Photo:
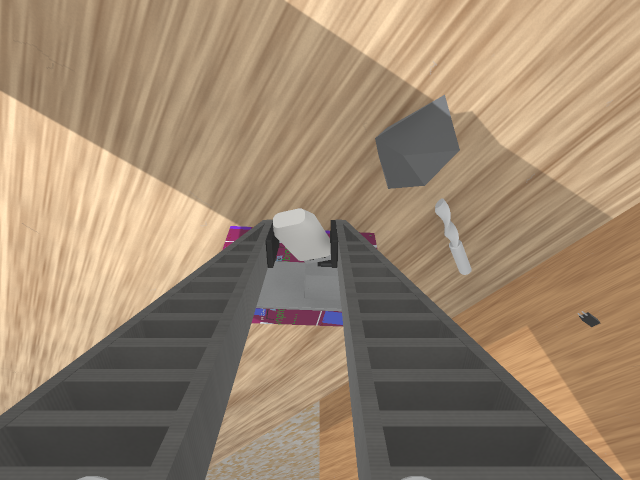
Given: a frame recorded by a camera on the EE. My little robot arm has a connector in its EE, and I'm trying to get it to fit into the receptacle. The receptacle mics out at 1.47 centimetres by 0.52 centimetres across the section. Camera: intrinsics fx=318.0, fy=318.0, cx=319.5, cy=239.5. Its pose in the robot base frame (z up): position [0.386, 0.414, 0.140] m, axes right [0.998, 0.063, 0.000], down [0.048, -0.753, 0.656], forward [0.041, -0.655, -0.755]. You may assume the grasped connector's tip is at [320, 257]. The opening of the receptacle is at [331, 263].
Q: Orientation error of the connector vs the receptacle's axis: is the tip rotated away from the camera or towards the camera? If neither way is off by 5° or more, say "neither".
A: away
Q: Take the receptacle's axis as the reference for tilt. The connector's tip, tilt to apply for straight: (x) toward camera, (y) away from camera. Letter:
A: x
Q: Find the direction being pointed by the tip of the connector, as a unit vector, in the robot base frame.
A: [0.36, -0.86, -0.36]
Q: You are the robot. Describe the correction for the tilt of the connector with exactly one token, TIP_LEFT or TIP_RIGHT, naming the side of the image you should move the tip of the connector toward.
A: TIP_LEFT
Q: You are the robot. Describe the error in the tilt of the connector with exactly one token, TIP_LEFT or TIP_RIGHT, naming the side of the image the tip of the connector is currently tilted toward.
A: TIP_RIGHT
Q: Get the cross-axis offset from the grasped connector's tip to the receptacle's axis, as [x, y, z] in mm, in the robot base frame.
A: [6.5, 0.0, -4.5]
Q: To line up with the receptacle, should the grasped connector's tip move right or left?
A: right
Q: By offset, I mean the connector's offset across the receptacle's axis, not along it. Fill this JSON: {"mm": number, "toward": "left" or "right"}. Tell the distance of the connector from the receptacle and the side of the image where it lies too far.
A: {"mm": 6, "toward": "left"}
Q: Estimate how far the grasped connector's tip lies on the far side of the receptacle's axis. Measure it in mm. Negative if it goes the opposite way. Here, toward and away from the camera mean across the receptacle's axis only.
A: -5
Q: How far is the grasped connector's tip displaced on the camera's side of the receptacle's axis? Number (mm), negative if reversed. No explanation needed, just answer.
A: +5
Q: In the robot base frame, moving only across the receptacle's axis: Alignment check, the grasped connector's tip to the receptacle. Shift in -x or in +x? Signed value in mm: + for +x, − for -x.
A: +7
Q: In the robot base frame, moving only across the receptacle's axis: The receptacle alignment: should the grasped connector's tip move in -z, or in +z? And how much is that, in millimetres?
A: -z, 5 mm
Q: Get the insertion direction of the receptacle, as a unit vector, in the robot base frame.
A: [0.00, -1.00, 0.00]
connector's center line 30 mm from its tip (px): [297, 229]
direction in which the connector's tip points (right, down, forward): [0.31, 0.43, 0.85]
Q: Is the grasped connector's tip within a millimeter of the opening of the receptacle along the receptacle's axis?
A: no
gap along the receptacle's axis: 8 mm
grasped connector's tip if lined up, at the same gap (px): [333, 251]
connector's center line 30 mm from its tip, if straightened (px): [324, 207]
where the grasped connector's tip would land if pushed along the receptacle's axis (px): [319, 269]
